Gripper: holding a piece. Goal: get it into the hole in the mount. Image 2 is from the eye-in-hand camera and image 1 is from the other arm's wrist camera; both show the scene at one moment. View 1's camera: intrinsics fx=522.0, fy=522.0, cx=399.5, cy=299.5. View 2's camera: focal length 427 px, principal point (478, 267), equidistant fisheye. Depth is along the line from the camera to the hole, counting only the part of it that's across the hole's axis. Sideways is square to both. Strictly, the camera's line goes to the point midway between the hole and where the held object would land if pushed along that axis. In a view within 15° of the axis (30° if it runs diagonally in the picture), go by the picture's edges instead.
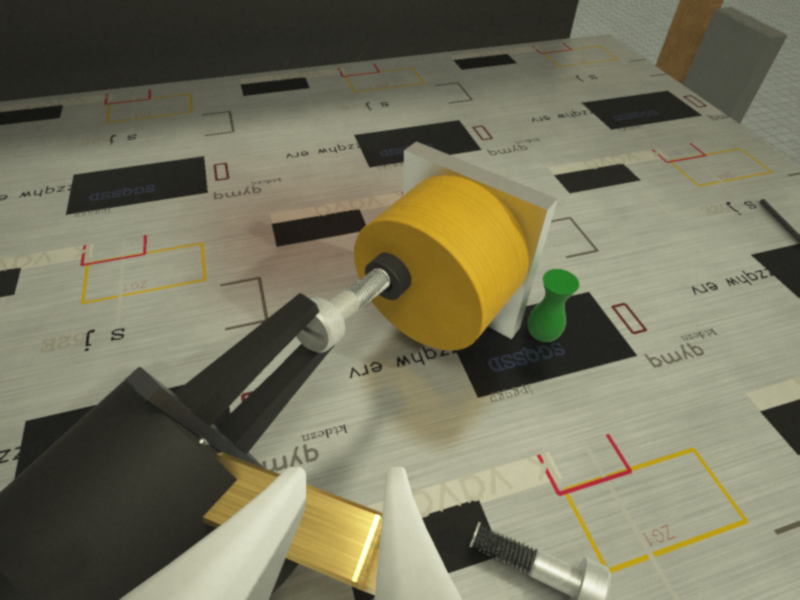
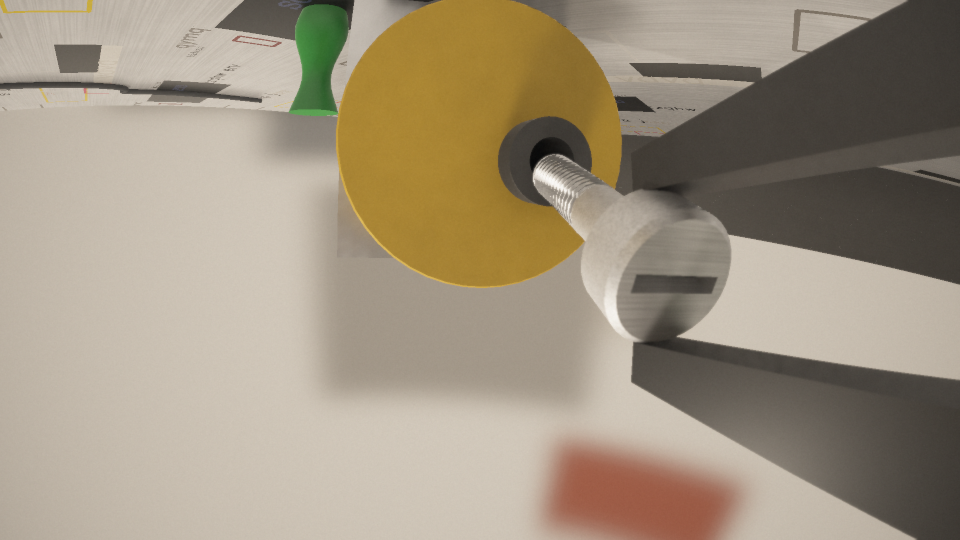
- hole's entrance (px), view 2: (552, 161)
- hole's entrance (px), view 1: (382, 281)
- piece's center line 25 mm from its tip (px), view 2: (591, 207)
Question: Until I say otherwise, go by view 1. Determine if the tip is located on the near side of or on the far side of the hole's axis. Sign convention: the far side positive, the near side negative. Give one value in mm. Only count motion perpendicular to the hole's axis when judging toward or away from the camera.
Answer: -3.2
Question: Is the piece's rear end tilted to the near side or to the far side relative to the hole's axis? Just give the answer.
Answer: near side
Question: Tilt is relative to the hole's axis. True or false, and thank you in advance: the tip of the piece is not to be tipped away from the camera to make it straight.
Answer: True
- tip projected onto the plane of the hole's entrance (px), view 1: (382, 276)
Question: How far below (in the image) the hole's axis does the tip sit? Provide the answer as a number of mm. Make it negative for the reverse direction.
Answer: -1.8
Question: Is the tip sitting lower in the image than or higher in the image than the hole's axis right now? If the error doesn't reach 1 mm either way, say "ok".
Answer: higher
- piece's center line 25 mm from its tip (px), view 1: (352, 299)
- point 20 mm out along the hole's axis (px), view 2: (590, 161)
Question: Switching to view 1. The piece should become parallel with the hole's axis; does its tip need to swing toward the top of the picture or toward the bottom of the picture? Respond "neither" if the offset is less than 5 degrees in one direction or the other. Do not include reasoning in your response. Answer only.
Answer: neither
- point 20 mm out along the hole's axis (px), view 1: (358, 304)
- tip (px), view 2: (553, 175)
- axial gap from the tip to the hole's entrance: 1.6 mm
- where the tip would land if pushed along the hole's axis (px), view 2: (551, 175)
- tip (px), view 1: (380, 278)
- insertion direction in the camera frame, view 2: [-0.26, -0.22, 0.94]
